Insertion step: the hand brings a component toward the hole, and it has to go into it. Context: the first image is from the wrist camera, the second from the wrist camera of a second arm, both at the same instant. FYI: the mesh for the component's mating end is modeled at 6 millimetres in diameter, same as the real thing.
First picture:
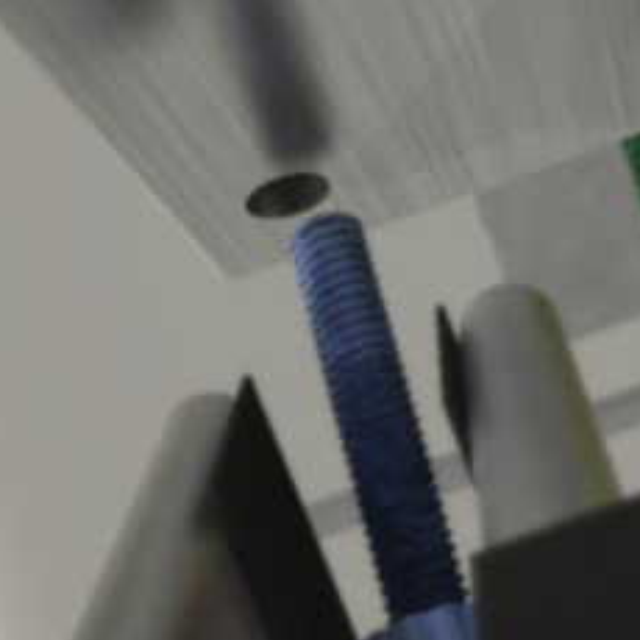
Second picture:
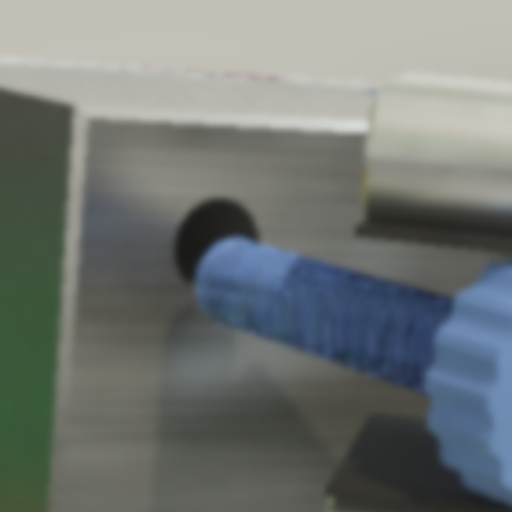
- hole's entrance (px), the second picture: [216, 246]
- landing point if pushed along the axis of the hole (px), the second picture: [206, 273]
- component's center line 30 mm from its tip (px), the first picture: [427, 604]
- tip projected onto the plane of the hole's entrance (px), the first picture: [312, 191]
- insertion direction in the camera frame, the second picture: [-0.45, -0.34, 0.83]

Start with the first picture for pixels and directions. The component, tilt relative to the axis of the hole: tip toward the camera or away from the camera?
away
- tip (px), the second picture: [230, 281]
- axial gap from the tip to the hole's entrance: 3.6 mm
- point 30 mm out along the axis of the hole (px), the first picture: [393, 565]
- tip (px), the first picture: [324, 231]
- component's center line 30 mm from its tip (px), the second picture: [500, 364]
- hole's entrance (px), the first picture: [288, 196]

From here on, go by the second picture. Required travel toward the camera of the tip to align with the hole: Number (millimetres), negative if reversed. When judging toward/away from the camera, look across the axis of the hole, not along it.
-0.1
